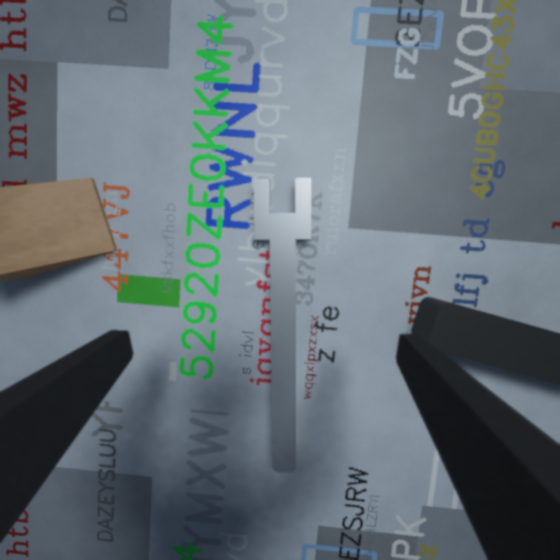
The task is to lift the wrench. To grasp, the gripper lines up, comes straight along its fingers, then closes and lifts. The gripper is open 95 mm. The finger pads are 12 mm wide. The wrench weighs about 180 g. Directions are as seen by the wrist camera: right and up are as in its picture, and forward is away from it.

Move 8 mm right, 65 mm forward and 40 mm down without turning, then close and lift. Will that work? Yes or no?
Yes
